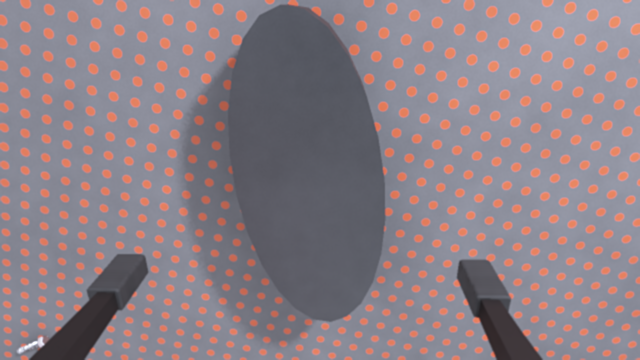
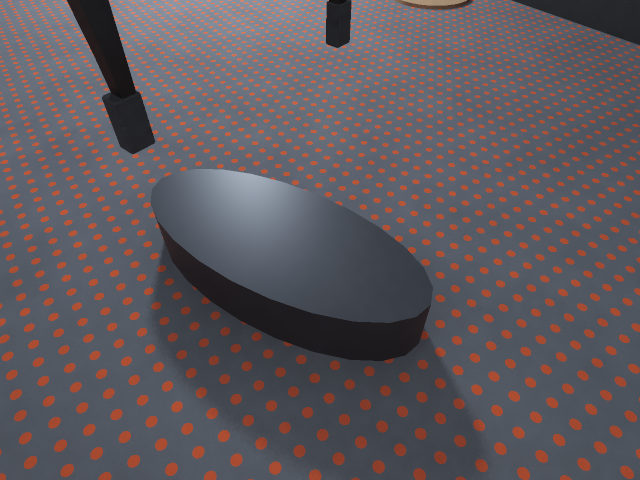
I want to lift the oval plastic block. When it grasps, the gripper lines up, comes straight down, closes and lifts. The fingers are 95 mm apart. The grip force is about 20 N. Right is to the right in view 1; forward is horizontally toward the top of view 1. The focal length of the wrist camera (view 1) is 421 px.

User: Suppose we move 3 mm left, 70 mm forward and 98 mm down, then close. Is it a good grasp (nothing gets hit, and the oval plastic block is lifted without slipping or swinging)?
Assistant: No

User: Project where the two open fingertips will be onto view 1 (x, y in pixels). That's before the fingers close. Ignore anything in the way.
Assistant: [204, 11] and [413, 11]

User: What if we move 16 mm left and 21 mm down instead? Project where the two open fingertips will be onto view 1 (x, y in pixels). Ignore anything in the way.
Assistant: [128, 229] and [396, 233]

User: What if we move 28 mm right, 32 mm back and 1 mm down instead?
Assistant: [243, 344] and [528, 351]

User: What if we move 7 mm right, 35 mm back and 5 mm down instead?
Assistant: [190, 340] and [462, 346]

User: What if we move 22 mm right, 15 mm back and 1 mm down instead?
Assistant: [221, 302] and [519, 308]
